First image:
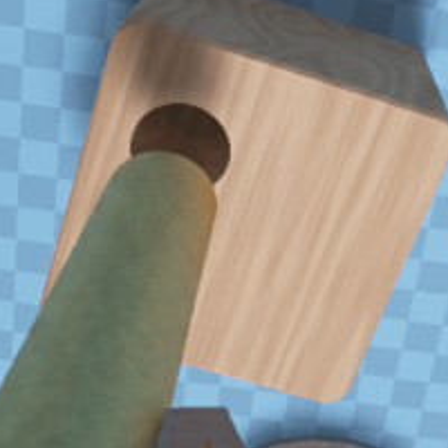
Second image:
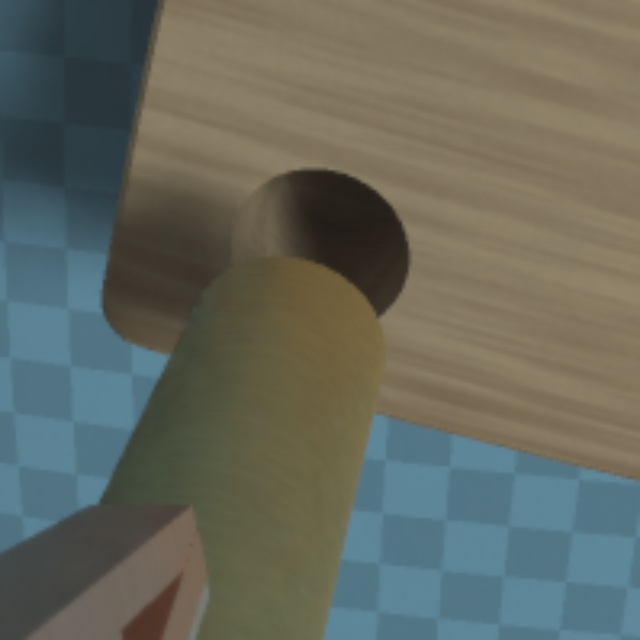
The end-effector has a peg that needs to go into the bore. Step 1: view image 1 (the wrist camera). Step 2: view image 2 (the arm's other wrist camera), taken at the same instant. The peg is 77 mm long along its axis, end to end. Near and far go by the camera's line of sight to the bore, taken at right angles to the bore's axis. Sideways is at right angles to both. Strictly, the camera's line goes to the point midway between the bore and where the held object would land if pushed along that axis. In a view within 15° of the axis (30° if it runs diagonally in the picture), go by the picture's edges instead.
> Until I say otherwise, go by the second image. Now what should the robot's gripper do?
It's lined up and straight, so push it straight in.
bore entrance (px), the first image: (180, 150)
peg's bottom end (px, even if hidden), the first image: (163, 196)
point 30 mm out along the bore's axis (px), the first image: (147, 239)
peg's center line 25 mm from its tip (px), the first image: (128, 289)
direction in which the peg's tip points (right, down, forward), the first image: [-0.01, -0.34, 0.94]
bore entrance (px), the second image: (319, 253)
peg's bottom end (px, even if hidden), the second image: (290, 336)
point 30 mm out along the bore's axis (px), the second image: (260, 413)
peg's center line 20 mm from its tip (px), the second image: (245, 461)
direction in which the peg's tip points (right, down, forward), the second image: [-0.01, -0.34, 0.94]
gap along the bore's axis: 17.0 mm
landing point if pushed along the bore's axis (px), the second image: (321, 253)
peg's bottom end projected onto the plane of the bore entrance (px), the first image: (180, 151)
